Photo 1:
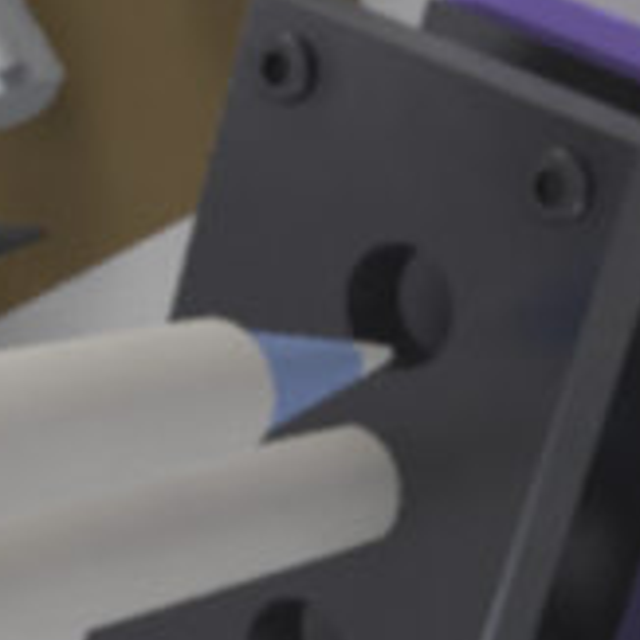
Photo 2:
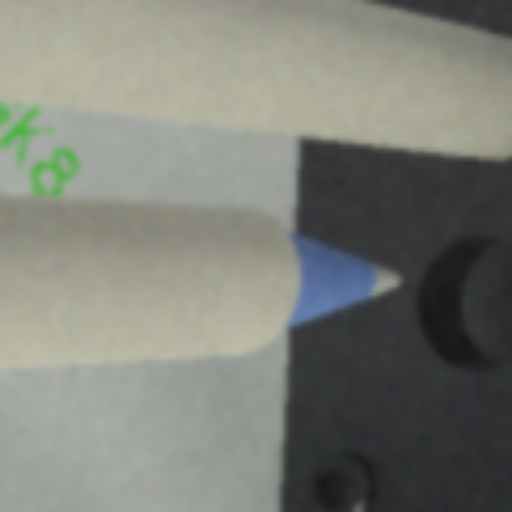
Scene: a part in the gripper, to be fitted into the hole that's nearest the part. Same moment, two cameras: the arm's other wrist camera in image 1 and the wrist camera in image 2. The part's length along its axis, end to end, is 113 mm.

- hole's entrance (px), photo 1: (398, 306)
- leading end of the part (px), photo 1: (386, 353)
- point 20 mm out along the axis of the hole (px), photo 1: (229, 331)
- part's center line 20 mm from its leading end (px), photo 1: (215, 390)
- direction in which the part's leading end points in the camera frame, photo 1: [0.40, -0.12, 0.91]
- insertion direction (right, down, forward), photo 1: [0.43, -0.10, 0.90]
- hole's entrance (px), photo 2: (478, 303)
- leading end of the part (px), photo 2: (394, 279)
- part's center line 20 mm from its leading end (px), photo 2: (236, 280)
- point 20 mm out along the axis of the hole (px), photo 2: (346, 307)
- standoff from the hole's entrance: 6.1 mm
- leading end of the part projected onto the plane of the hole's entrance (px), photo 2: (432, 279)
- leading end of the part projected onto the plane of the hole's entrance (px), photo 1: (432, 345)
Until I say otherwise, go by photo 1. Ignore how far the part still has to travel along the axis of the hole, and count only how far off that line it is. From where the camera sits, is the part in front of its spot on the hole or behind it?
in front
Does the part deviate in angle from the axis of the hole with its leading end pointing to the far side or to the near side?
far side
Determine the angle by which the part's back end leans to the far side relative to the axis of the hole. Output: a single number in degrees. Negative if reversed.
-2
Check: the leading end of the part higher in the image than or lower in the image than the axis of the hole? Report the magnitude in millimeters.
3.4 mm lower
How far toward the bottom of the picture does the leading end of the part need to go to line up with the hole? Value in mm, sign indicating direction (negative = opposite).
-3.4
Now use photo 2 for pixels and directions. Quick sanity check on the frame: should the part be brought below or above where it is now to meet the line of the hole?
Below
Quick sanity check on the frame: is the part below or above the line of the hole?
Above
